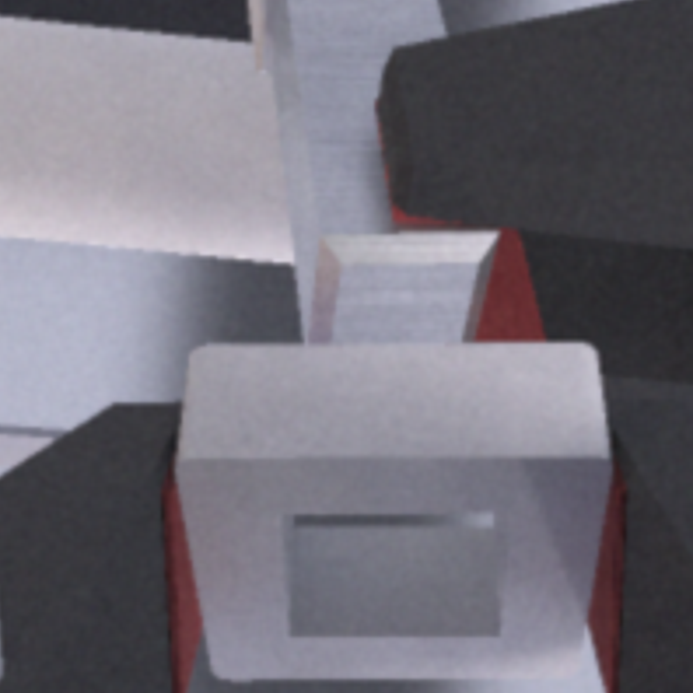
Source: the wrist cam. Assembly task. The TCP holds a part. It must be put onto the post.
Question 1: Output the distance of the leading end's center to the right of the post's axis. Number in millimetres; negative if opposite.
-3
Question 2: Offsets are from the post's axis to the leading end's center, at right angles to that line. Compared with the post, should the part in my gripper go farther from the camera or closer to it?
It should go farther from the camera.
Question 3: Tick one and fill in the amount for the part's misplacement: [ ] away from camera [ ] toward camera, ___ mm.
Toward camera, 3 mm
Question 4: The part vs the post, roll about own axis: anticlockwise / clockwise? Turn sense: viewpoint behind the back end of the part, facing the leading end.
anticlockwise
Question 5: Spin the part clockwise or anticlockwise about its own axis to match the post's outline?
clockwise
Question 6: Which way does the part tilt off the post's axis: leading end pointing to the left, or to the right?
right
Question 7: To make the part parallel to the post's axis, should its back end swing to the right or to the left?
right
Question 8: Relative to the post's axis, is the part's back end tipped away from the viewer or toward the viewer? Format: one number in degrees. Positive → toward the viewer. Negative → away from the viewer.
+1
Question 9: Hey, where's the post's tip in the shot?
(402, 311)
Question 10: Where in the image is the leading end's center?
(393, 466)
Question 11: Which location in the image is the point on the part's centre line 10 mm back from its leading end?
(394, 566)
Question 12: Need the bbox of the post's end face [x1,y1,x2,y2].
[329, 262, 479, 358]
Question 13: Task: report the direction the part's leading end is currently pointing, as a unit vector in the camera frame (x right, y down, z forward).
[0.00, -0.71, 0.71]
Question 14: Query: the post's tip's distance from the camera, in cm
14.1 cm
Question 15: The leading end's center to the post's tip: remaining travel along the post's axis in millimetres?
21 mm
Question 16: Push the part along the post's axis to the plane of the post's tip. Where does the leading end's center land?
(364, 294)
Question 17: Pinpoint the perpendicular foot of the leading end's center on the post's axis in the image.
(434, 482)
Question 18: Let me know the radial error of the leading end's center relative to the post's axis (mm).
5
